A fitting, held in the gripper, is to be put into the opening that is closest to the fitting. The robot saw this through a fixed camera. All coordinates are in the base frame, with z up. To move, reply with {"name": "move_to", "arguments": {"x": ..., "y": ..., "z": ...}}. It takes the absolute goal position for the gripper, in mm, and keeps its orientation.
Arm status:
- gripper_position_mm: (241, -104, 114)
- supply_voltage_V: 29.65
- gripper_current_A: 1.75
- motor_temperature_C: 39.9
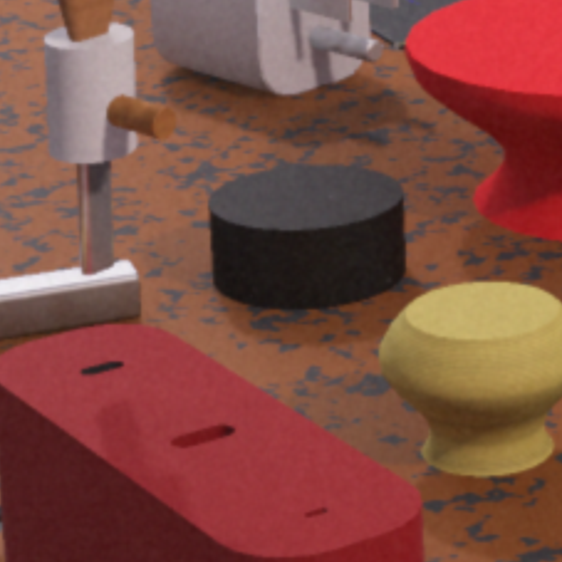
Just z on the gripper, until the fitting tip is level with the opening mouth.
{"name": "move_to", "arguments": {"x": 241, "y": -104, "z": 103}}
